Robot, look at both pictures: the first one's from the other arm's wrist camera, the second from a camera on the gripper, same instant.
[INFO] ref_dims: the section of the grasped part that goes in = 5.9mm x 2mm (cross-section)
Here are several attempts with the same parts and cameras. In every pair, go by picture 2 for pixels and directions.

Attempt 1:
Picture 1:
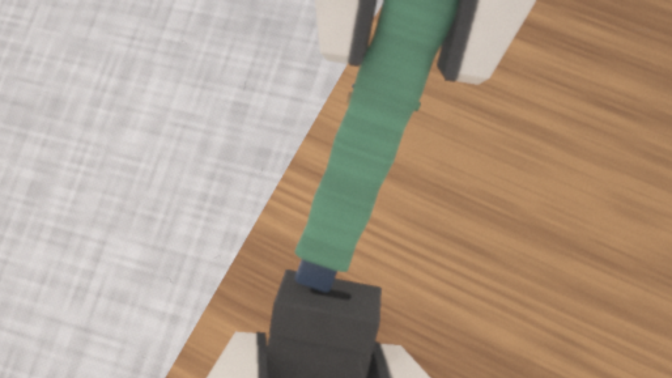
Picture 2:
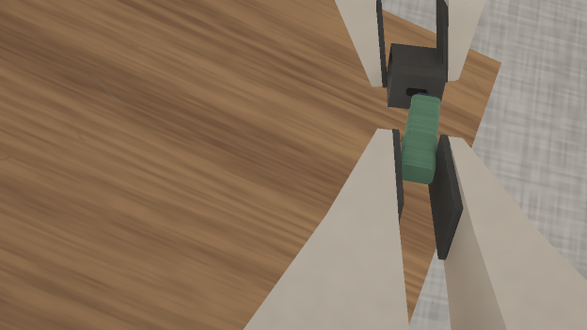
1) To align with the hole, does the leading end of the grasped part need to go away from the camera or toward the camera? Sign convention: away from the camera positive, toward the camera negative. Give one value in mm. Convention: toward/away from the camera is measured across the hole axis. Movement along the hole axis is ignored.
-2

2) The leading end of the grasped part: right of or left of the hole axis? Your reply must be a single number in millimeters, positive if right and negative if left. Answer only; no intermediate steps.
3

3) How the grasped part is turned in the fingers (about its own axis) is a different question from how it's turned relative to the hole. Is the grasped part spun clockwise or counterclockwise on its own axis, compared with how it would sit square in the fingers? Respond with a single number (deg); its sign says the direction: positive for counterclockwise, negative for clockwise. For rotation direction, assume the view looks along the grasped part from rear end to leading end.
1

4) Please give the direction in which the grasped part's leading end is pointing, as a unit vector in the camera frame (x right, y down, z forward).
[0.17, -0.46, 0.87]

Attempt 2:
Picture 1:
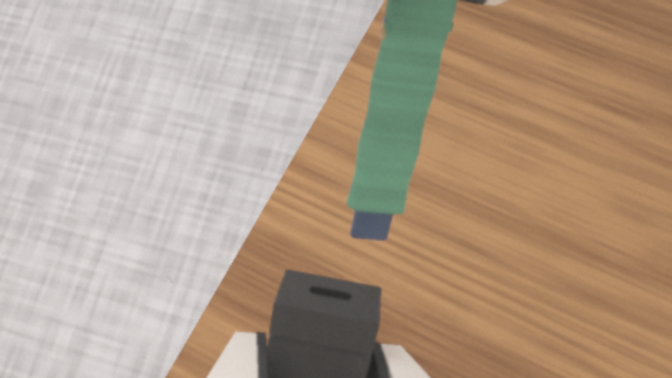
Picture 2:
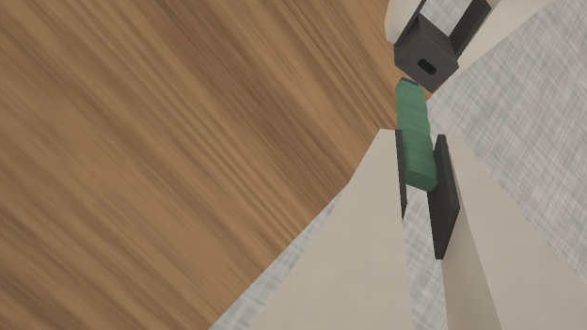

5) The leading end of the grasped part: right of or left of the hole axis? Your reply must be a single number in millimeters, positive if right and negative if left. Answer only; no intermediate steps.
-6

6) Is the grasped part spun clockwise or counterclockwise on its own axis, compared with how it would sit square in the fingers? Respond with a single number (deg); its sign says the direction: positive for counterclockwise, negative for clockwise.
-17

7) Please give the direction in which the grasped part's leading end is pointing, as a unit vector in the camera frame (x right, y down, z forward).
[0.03, -0.58, 0.81]

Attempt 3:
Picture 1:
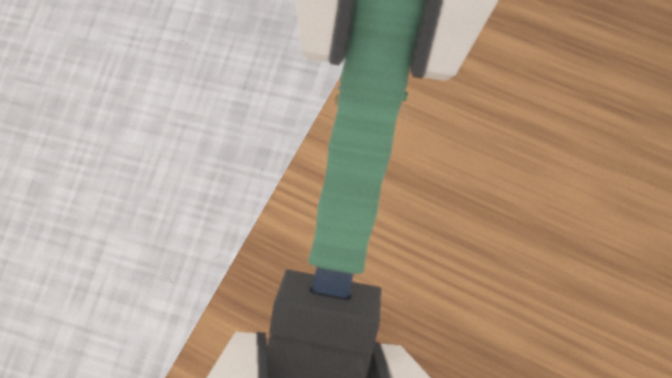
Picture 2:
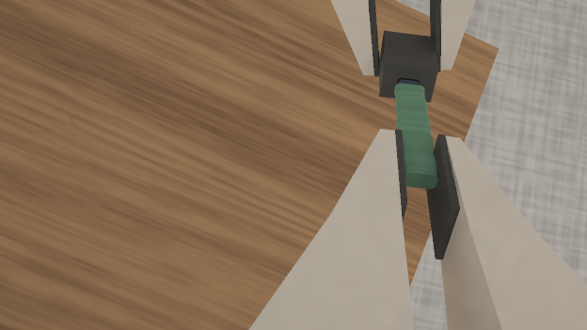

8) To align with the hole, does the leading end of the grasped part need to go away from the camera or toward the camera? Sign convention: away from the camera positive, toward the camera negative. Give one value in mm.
0

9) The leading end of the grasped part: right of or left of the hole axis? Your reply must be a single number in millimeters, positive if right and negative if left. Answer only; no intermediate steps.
0

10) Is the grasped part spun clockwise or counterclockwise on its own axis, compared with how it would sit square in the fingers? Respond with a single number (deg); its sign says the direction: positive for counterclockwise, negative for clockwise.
0

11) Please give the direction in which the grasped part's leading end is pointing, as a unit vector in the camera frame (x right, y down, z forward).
[0.02, -0.58, 0.81]

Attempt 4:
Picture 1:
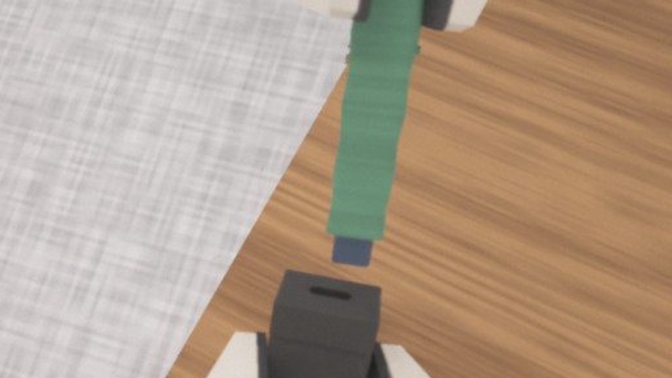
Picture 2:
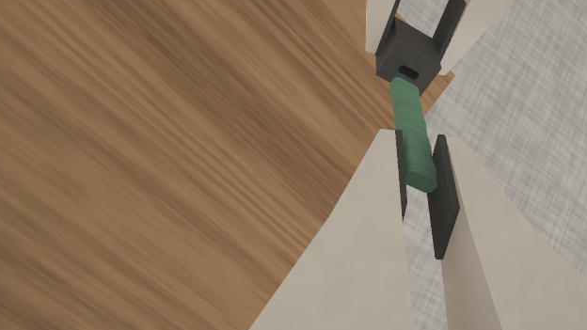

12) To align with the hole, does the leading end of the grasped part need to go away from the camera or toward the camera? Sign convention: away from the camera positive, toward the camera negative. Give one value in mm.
1

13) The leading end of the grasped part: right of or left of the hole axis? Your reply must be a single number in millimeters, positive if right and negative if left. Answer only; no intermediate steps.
-2

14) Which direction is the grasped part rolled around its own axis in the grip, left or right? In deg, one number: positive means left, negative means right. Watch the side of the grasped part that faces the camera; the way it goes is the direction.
-25

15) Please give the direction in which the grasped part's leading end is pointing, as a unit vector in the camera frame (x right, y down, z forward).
[-0.02, -0.61, 0.79]

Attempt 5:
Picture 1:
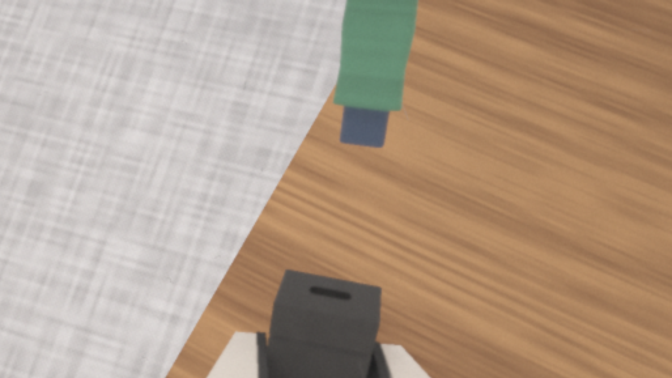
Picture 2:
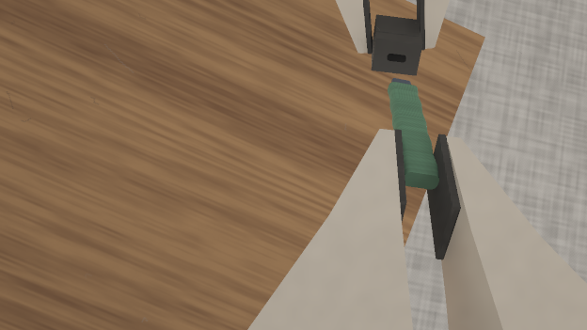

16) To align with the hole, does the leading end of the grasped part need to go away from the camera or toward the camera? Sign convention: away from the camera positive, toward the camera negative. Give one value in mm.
3

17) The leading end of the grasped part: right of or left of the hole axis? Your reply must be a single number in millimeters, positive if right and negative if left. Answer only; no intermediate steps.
1

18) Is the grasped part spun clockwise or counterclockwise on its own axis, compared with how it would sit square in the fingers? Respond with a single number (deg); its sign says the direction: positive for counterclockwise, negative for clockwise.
-6

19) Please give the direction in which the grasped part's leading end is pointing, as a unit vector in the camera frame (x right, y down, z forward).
[-0.03, -0.59, 0.81]
